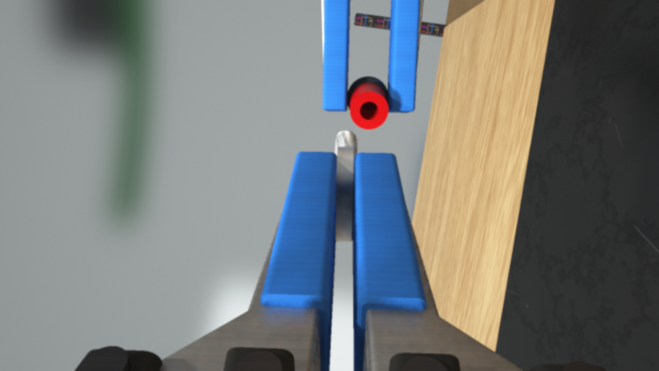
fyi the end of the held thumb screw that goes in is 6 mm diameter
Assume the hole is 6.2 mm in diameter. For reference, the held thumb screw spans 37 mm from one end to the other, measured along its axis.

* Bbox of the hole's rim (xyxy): [359, 101, 378, 120]
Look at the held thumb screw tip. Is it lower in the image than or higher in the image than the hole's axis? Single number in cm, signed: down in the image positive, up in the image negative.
0.2
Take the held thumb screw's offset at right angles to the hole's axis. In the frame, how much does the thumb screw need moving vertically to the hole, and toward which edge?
2 mm, toward the top edge
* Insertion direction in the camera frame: [0.06, -0.40, 0.91]
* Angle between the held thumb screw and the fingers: 0°
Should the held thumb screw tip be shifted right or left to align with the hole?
Right
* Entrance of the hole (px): [369, 110]
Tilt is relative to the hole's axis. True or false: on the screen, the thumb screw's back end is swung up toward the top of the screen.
False
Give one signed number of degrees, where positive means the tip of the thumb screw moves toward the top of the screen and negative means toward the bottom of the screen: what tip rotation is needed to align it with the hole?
-7
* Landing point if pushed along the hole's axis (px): [348, 116]
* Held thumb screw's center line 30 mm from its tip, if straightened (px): [343, 180]
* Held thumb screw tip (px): [346, 139]
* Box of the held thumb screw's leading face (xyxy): [336, 129, 356, 148]
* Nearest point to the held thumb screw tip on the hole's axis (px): [371, 133]
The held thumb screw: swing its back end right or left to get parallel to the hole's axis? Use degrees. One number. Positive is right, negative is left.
-1
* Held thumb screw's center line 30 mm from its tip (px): [345, 195]
